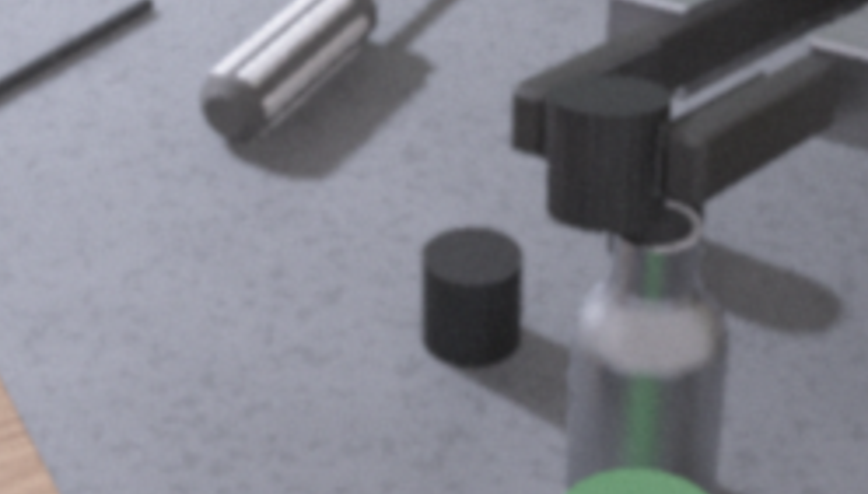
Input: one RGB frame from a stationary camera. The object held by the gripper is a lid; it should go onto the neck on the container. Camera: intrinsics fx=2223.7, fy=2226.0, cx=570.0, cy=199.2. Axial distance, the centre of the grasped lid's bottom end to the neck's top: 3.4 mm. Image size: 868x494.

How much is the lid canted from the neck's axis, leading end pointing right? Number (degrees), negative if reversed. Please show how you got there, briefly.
Leading end at [606, 211]
20 mm back along its center line: [610, 99]
If it were straight, that would be at [611, 110]
The difference has a component of 2.6 px left
At about 6.05 px/mm, that's 2.6 / 6.05 = 0.4 mm
Its tail end leans asin(0.4 / 20) = 1° that way, so its leading end points right
Answer: +1
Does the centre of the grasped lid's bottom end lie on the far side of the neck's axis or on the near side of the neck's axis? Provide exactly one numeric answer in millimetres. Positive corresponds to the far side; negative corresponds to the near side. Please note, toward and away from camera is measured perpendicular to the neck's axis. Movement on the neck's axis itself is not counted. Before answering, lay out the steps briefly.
Leading end at [606, 211], neck at [658, 224]
Gap along the axis ≈ 3.4 mm
Pushed straight on, it lands at [605, 228]
Its miss has a component of 7.0 px to the near side
Scale that way ≈ 3.3 px/mm
Offset = 7.0 / 3.3 = 2.1 mm
Answer: -2.1
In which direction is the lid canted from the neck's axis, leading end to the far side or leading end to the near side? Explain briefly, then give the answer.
If it were straight, the lid would be seen about 56° from end-on
It's seen about 68° from end-on
Its tail end leans 68 - 56 = 12° to the far side, so its leading end points to the near side
Answer: near side
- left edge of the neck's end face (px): [613, 221]
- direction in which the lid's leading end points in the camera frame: [-0.02, 0.93, 0.37]
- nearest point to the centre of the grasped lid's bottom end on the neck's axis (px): [659, 207]
